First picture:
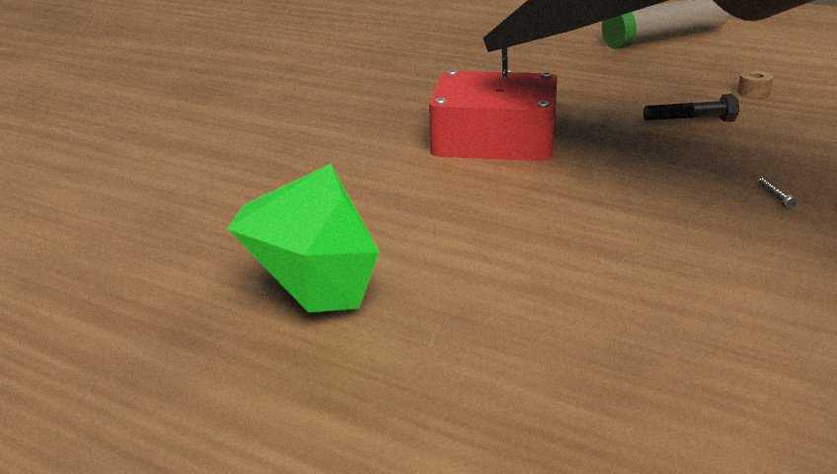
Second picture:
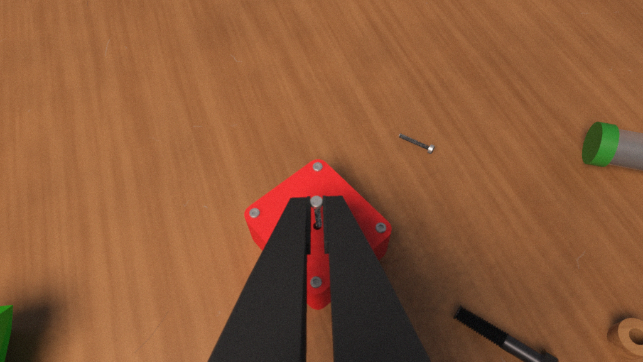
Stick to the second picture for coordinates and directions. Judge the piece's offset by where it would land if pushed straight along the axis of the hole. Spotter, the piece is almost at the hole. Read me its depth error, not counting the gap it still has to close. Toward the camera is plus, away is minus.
+2.7 mm
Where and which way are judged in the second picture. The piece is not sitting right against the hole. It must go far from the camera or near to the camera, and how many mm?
Far from the camera, by 2.7 mm.
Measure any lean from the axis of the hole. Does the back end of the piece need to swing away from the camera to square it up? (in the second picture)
No
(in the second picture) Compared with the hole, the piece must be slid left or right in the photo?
Left
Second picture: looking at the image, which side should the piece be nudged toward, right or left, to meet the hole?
left
